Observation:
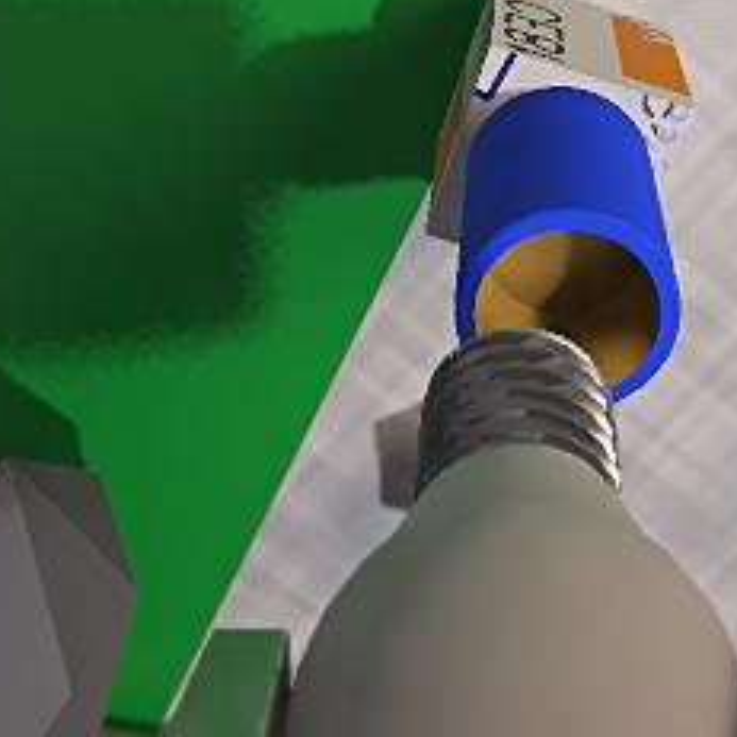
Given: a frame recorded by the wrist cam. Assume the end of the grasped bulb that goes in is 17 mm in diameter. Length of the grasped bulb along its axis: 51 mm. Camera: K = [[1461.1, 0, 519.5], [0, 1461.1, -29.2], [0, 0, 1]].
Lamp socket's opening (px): (567, 314)
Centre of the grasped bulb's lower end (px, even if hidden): (517, 404)
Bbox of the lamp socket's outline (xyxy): [474, 229, 660, 396]
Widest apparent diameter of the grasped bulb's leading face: 174 px
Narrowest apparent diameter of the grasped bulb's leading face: 147 px
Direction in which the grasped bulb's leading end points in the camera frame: [-0.01, -0.33, 0.94]
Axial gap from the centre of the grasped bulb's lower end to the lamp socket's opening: 16.1 mm
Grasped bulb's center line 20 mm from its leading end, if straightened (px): (516, 552)
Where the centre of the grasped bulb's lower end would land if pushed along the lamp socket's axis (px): (517, 313)
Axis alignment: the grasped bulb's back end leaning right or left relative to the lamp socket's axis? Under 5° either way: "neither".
neither
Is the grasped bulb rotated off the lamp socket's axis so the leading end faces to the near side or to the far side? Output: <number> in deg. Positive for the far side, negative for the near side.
-3.6
